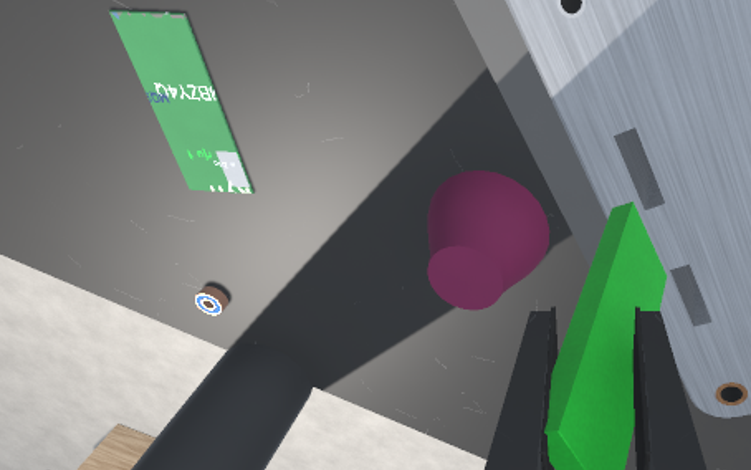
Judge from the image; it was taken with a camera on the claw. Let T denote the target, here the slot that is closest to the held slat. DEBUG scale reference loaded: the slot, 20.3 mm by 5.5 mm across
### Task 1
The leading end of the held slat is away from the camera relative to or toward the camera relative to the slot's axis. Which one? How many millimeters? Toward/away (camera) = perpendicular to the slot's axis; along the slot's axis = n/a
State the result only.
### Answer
away, 5 mm

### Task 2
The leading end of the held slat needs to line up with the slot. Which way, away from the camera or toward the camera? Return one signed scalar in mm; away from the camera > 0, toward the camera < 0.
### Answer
-5

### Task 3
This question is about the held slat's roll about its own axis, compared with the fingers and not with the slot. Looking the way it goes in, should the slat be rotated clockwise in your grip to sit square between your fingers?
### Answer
Yes

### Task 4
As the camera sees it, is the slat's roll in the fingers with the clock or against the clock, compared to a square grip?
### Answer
against the clock

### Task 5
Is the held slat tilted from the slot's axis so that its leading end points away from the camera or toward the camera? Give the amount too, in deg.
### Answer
toward, 2.4 degrees

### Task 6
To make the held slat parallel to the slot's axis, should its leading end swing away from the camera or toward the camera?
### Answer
away

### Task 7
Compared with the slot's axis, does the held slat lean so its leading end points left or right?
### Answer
right

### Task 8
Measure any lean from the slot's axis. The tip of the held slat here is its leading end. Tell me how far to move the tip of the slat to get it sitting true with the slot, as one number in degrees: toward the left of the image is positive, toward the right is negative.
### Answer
4.7°

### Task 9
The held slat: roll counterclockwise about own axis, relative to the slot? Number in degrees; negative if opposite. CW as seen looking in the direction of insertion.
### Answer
+1.3

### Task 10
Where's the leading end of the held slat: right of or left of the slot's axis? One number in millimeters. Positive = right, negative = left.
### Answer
+2

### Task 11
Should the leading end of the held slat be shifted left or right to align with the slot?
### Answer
left

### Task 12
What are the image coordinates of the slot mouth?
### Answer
(640, 170)

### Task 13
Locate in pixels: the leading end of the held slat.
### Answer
(640, 242)

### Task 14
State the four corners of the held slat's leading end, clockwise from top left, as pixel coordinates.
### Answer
(612, 207), (633, 200), (667, 275), (647, 280)

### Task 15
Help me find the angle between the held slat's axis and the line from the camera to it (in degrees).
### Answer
34.0 degrees

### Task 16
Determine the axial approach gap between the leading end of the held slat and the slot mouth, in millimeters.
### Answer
24 mm

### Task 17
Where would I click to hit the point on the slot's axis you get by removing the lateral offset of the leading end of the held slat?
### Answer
(632, 220)

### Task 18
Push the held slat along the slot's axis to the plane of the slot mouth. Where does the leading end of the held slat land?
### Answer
(647, 191)

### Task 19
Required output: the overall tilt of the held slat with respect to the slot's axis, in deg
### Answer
5.3 degrees
